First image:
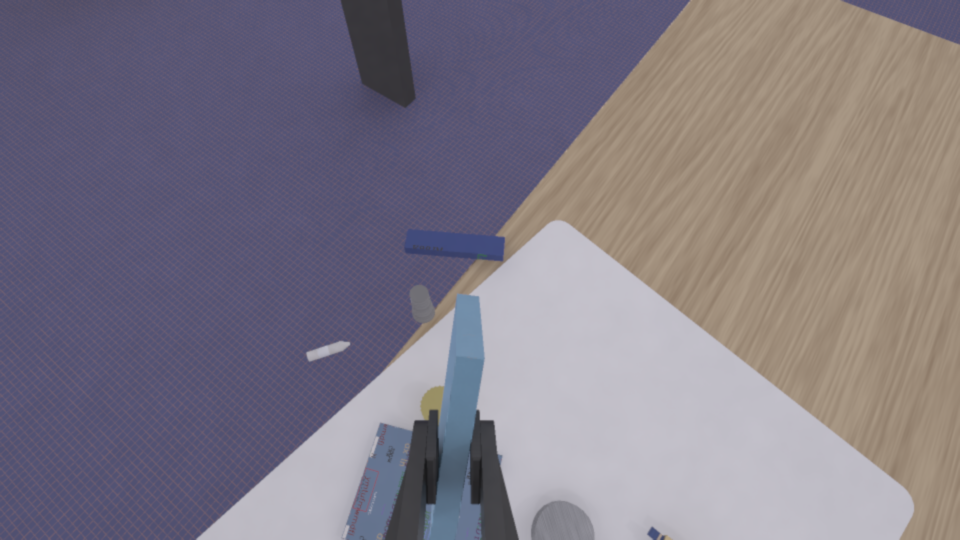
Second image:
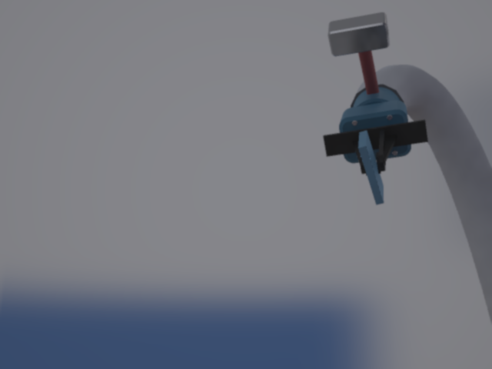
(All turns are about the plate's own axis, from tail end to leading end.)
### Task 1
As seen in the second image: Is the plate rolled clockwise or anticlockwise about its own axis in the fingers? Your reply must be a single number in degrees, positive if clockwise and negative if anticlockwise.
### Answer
-7
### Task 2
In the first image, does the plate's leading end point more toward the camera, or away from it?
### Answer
away
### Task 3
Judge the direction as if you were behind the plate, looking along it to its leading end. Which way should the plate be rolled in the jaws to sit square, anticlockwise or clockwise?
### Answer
anticlockwise
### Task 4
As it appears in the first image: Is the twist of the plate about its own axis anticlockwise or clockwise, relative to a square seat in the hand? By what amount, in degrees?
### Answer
7 degrees clockwise
